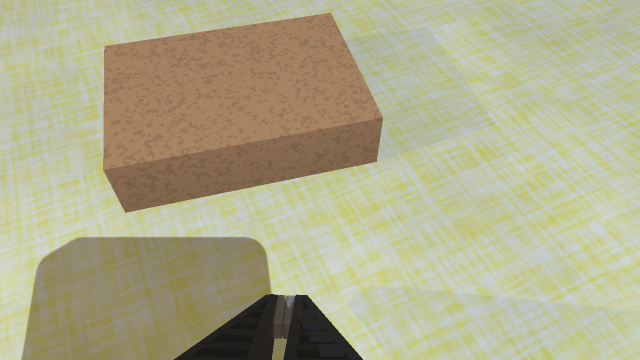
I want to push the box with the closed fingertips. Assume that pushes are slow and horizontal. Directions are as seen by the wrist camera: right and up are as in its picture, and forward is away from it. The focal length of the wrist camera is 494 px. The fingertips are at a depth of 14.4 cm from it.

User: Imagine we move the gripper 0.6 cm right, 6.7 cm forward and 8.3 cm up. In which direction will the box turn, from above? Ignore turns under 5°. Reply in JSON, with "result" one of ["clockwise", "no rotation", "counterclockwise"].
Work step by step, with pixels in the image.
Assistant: The push goes from (286, 302) to (310, 69).
In the image, it goes mostly up.
The center of mass is at (238, 102).
The push's line passes right of the center of mass.
Pushing up, right of the center of mass, turns it counterclockwise.
Answer: {"result": "counterclockwise"}
